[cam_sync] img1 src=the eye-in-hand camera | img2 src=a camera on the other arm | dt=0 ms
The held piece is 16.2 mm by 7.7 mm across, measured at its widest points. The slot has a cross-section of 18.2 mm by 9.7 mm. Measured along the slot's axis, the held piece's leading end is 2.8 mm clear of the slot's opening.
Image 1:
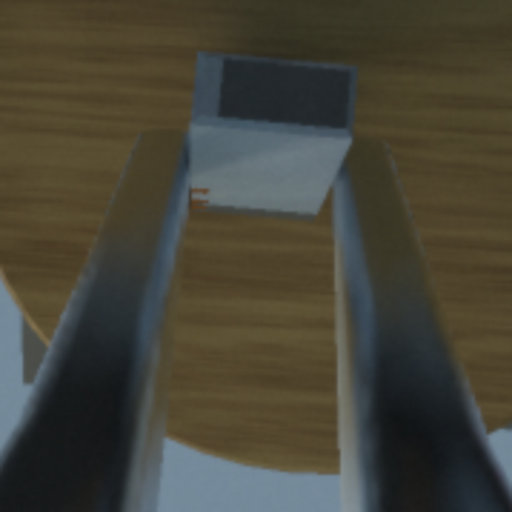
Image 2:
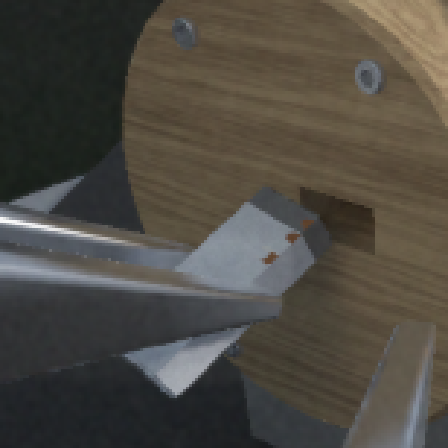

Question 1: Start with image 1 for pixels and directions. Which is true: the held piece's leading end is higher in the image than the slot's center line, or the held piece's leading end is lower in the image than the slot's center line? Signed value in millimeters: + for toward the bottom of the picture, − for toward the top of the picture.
+1.1
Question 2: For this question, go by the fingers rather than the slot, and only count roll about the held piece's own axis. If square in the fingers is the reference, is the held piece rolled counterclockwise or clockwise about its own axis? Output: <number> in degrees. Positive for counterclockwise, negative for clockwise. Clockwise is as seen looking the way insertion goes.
-2.6
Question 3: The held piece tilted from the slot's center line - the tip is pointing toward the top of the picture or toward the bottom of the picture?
Down
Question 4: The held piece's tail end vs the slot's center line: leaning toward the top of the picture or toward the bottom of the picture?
Up
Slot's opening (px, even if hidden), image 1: [210, 174]
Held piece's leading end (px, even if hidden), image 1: [254, 188]
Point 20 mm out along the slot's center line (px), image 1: [175, 206]
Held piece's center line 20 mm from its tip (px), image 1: [262, 150]
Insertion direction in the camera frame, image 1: [0.19, -0.24, 0.95]
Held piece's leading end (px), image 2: [301, 212]
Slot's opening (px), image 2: [337, 220]
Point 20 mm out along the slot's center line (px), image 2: [268, 260]
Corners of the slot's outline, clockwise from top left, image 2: [298, 185], [374, 208], [375, 255], [302, 231]
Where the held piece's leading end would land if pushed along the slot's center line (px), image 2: [310, 207]
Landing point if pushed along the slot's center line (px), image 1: [258, 184]
